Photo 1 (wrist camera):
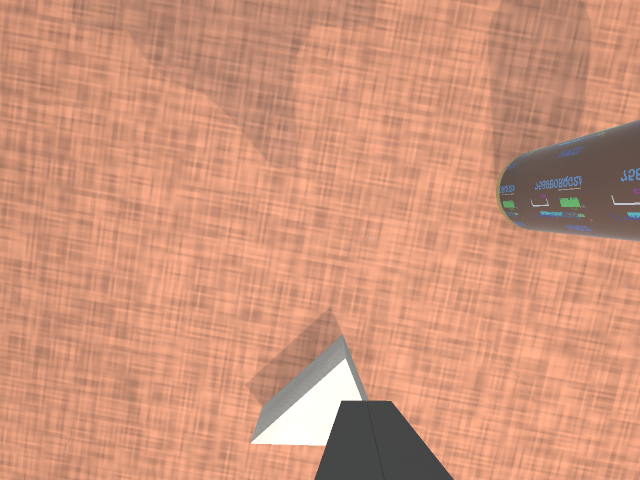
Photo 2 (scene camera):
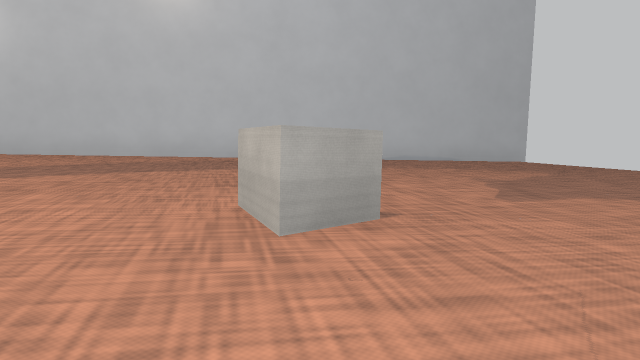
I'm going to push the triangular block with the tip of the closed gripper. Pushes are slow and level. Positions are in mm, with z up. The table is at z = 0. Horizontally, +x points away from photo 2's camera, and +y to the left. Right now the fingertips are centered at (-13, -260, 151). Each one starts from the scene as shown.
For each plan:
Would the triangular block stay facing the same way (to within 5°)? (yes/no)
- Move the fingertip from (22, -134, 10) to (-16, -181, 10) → no
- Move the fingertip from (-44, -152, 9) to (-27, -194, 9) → yes
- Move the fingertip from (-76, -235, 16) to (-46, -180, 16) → no
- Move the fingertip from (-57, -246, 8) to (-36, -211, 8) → yes
